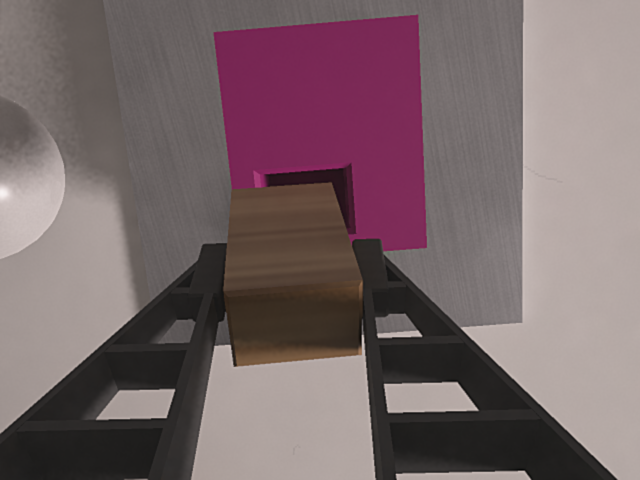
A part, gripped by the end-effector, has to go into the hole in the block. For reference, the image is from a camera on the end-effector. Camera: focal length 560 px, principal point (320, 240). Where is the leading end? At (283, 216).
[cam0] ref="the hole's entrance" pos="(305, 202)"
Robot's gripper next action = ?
Swing the part's rear end 6° left and 15° toward the top of the picture, pivoting on its leading end. Turn it 2° counterclockwise, as seen from its rear end. Move the part 5 mm right and 1 mm toward the bottom of the picture. Then slide it straight in.

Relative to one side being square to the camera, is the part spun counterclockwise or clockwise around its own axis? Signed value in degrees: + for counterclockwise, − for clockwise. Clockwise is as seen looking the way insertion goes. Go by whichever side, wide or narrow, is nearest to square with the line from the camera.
-2

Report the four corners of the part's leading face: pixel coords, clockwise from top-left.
(235, 190), (328, 184), (329, 239), (241, 246)

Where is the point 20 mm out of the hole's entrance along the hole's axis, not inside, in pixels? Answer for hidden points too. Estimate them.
(303, 214)

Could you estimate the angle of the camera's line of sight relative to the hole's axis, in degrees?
10

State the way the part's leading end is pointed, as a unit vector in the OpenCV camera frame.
[-0.11, -0.48, 0.87]

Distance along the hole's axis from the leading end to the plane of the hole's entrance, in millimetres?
Unclear when looking along the axis: about 12 to 30 mm. A side view would help.

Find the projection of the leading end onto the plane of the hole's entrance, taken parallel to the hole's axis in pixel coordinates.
(288, 200)
